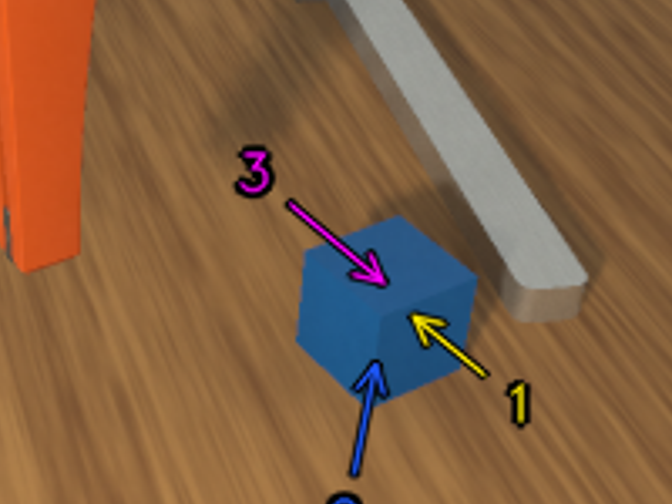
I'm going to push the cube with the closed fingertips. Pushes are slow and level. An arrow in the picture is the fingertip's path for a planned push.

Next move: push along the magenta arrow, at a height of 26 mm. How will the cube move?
It slides along with almost no turn.
